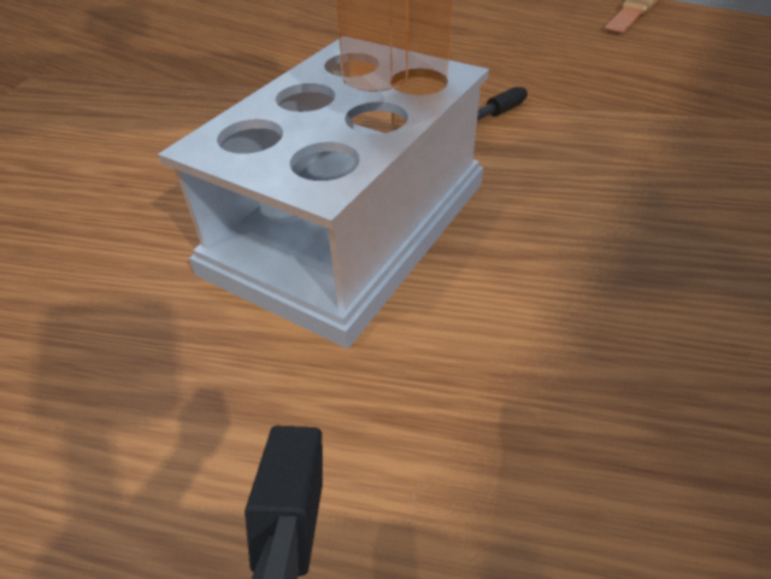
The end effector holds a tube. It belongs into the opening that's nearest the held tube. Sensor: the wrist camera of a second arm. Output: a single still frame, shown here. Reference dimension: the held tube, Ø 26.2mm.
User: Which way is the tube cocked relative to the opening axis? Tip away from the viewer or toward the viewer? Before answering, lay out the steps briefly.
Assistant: If it were straight, the tube would be seen about 65° from end-on
It's seen about 67° from end-on
Its upper end leans 67 - 65 = 2° away from the viewer, so its tip points toward the viewer
Answer: Toward

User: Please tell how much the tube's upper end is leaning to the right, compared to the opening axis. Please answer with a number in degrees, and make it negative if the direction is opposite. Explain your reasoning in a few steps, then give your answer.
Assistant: Tip at (374, 78)
20 mm back along its center line: (373, 26)
If it were straight, that would be at (372, 27)
The difference has a component of 0.6 px to the right
At about 2.66 px/mm, that's 0.6 / 2.66 = 0.2 mm
Its upper end leans asin(0.2 / 20) = 1° that way, so its tip points to the left
Answer: 1

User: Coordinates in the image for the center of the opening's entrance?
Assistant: (376, 117)

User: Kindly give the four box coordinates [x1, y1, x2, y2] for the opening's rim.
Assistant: [344, 101, 407, 133]

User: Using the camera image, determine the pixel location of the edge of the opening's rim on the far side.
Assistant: (375, 101)

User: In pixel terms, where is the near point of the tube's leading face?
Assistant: (375, 91)

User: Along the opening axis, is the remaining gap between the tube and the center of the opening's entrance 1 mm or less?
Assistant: No

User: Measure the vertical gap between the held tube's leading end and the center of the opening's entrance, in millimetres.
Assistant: 16.7

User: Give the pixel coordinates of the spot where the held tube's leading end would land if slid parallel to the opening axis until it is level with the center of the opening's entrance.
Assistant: (376, 117)

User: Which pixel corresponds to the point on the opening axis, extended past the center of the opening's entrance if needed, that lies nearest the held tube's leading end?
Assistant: (374, 78)
